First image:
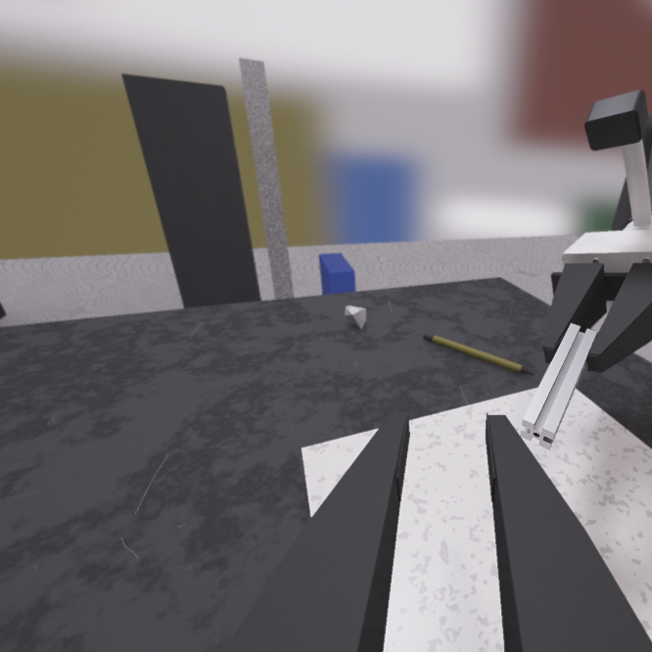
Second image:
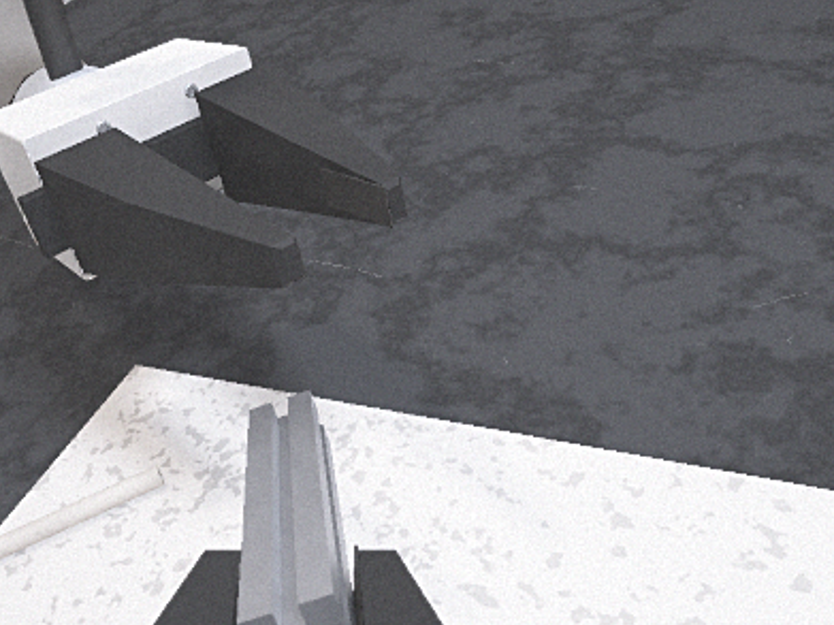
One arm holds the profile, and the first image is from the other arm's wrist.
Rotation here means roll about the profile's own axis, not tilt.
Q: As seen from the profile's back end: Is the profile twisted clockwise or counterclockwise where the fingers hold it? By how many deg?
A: Counterclockwise, 18.9°

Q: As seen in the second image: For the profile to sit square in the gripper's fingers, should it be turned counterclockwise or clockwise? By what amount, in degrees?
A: Clockwise, 18.9°

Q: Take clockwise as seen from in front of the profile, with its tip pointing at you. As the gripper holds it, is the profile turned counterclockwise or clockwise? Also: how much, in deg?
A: Clockwise, 18.9°

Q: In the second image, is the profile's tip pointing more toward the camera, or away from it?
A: Away

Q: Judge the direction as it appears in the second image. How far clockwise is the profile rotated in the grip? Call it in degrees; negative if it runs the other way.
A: -18.9
